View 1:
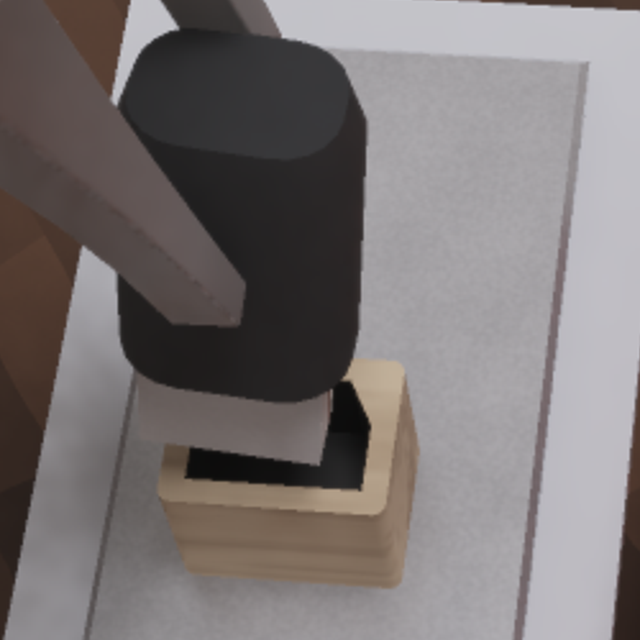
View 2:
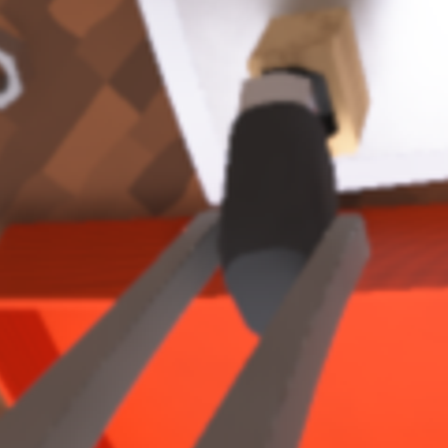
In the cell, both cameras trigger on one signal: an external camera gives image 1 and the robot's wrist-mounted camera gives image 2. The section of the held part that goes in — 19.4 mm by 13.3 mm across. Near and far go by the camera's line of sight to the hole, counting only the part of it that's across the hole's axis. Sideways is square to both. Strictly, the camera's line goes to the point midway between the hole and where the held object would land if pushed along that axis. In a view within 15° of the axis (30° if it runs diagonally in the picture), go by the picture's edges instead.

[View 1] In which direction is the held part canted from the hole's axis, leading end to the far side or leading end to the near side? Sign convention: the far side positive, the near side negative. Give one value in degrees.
-7

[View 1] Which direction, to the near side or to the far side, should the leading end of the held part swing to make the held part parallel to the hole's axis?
far side

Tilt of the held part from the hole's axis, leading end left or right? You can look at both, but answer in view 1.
left

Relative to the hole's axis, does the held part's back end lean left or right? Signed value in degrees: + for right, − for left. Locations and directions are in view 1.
9

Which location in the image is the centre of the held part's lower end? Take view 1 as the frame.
[241, 405]

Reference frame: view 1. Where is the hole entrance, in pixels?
[281, 430]

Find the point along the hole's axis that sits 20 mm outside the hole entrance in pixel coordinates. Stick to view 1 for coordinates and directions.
[257, 342]

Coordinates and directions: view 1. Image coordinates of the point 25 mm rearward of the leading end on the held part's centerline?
[239, 258]

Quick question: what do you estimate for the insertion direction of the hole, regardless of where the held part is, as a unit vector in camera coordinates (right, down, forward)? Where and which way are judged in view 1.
[0.04, 0.46, 0.88]

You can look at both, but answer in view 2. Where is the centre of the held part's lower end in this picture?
[285, 112]

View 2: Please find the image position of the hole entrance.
[302, 107]

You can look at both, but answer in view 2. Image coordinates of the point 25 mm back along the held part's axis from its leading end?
[281, 194]

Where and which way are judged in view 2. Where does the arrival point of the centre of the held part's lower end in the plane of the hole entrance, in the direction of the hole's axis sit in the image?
[293, 94]

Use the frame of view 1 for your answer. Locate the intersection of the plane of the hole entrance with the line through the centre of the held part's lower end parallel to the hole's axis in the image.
[250, 436]
